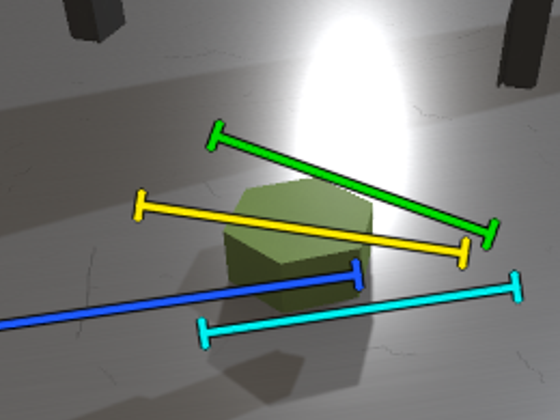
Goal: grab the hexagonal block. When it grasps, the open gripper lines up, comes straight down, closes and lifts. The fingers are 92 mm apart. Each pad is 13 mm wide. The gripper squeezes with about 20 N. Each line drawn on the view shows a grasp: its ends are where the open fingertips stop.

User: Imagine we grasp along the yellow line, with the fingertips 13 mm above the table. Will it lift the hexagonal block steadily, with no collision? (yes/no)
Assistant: yes
